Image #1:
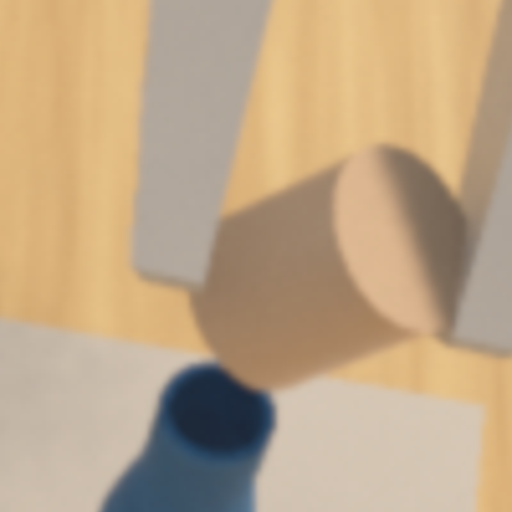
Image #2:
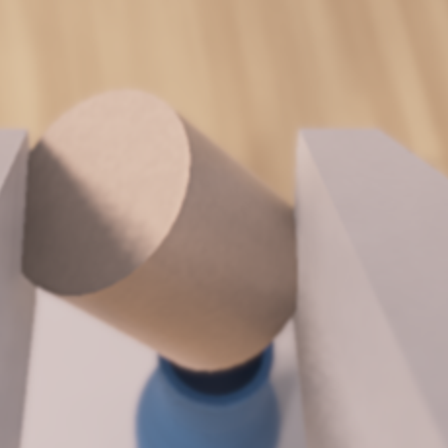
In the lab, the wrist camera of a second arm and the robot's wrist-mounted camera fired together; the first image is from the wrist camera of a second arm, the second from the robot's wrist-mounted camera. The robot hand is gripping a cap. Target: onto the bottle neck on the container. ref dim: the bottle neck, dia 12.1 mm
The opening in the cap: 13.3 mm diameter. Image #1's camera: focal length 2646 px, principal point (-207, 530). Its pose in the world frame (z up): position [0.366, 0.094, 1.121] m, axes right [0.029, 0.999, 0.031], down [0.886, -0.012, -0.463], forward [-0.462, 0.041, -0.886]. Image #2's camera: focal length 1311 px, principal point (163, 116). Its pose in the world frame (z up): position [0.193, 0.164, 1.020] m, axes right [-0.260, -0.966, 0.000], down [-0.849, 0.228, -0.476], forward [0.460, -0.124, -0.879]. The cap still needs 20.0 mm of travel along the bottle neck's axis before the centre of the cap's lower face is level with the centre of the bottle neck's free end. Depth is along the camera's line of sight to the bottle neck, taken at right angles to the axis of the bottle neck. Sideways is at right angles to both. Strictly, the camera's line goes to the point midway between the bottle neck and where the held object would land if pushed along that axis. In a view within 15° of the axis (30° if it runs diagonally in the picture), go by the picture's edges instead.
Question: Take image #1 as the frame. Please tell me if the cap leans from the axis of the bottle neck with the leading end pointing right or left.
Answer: left
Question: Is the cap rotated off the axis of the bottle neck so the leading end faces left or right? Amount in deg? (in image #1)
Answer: left, 33°
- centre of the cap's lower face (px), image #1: (254, 303)
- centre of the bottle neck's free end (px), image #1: (217, 410)
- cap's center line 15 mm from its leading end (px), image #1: (370, 252)
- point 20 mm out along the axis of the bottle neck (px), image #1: (254, 303)
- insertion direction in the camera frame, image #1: [-0.03, 0.46, 0.89]
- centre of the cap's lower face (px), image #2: (223, 275)
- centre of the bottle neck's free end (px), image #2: (215, 348)
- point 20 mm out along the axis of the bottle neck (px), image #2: (223, 275)
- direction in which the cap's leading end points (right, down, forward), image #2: [0.55, 0.43, 0.72]
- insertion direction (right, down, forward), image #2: [0.00, 0.48, 0.88]
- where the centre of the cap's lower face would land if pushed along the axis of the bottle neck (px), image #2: (215, 348)
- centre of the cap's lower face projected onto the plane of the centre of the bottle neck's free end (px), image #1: (217, 410)
